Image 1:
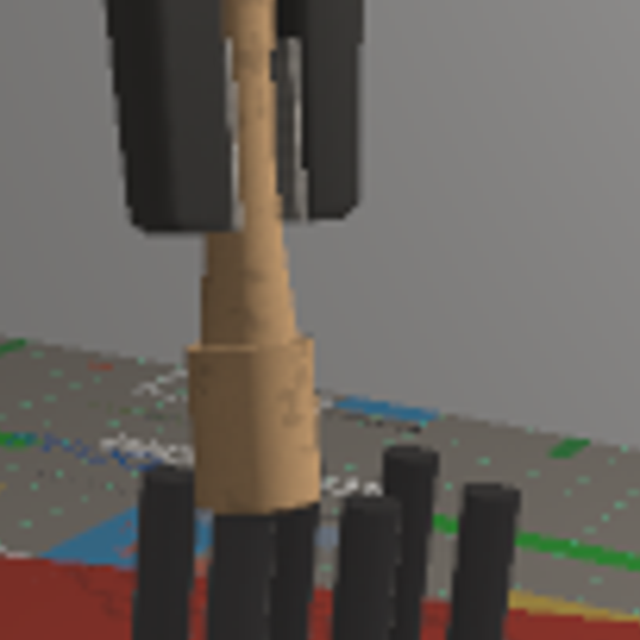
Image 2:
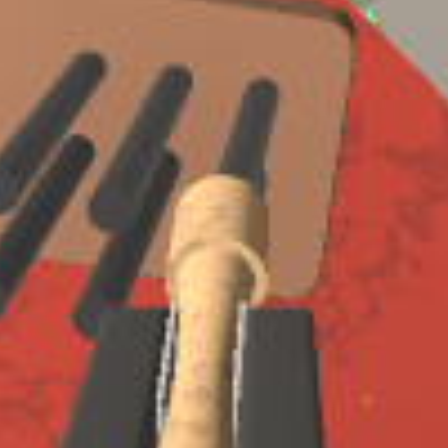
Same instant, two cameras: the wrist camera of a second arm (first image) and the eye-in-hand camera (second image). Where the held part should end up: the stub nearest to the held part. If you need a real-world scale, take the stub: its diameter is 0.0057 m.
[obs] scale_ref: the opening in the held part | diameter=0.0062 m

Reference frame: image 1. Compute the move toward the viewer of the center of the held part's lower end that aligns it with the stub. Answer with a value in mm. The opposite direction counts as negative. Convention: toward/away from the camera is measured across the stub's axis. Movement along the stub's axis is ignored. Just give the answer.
-1.6
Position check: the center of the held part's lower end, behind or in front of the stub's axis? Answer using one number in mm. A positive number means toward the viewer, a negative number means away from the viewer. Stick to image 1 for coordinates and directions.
+1.6
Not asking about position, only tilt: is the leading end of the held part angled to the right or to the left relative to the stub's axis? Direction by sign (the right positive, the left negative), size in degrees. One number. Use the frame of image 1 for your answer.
+8
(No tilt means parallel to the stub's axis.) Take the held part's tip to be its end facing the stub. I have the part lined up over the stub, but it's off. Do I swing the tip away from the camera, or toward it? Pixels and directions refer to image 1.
Away from the camera.
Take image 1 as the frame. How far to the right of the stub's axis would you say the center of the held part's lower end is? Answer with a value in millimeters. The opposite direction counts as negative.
+1.2
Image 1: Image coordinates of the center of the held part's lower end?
[258, 502]
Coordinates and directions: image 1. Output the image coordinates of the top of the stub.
[244, 514]
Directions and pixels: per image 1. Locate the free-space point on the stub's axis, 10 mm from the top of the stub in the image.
[252, 406]
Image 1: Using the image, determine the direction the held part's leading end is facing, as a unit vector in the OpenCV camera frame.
[0.03, 0.95, 0.31]
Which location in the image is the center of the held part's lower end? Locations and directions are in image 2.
[222, 216]
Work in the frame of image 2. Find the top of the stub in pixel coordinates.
[223, 227]
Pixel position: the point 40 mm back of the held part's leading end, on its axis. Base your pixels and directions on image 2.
[199, 429]
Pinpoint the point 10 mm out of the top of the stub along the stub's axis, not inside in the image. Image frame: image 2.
[214, 258]
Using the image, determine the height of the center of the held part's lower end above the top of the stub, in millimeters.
1.6 mm
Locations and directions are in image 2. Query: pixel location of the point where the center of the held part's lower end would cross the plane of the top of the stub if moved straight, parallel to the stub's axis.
[224, 211]
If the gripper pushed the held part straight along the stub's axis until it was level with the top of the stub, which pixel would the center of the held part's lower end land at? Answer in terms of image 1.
[257, 520]
